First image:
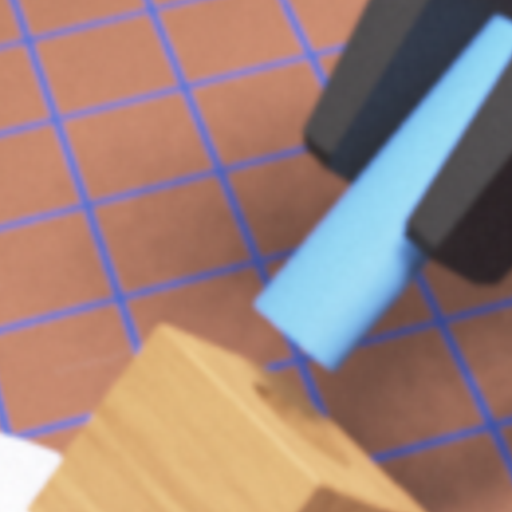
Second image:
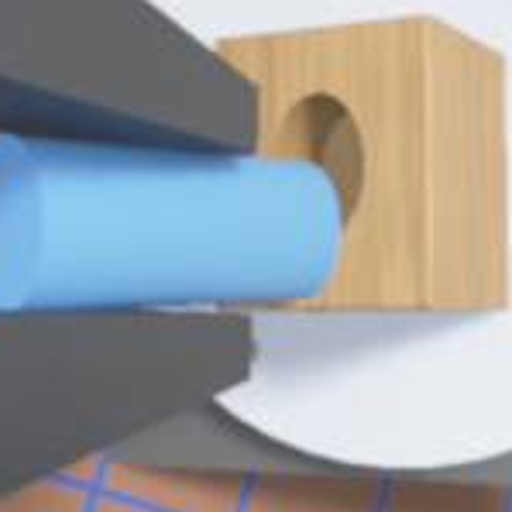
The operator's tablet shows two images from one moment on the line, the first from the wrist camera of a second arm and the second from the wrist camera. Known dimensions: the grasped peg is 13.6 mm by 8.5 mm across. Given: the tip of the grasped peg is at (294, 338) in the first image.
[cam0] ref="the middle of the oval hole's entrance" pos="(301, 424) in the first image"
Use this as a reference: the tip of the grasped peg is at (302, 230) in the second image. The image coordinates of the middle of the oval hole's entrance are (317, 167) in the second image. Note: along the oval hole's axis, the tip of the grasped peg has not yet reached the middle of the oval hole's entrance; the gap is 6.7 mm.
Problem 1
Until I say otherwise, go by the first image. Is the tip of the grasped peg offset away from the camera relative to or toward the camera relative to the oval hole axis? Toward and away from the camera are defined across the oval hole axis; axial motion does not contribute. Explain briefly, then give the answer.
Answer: The first image: tip at (294, 338), oval hole at (301, 424)
The second image: tip at (302, 230), oval hole at (317, 167)
Let g be the gap along the axis, d the offset away from the first image's camera, and s the offset to the right in the first image
s ≈ -6.4 mm
In the first image it looks 7.2 mm out along the axis: 0.98 g + 0.19 d = 7.2
In the second image it looks 6.4 mm across the axis (down is positive): 0.78 d - 0.63 s = 6.4
Solving: g = 6.8 mm, d = 3.0 mm
So: Away
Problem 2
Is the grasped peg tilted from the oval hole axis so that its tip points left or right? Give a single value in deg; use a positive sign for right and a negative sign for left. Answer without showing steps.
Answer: -3
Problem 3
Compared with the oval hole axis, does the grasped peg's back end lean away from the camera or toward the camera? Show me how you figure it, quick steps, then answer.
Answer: If it were straight, the grasped peg would be seen about 81° from end-on
It's seen about 89° from end-on
Its back end leans 89 - 81 = 8° away from the camera, so its tip points toward the camera
So: Away
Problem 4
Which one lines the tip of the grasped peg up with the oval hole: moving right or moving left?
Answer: Right
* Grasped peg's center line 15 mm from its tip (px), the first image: (381, 234)
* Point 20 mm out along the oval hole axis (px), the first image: (410, 280)
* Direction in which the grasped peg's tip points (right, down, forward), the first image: [-0.64, 0.76, 0.05]
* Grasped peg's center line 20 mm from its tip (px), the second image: (177, 227)
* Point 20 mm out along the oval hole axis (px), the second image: (227, 146)
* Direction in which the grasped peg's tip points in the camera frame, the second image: [0.61, 0.00, 0.79]
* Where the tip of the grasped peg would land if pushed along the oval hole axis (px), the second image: (329, 234)
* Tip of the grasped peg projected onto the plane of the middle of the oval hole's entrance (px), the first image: (258, 385)
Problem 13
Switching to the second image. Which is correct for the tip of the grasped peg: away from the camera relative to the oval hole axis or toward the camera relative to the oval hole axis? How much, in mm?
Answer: Toward, 2.7 mm
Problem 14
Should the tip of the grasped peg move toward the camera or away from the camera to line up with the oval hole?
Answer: Away
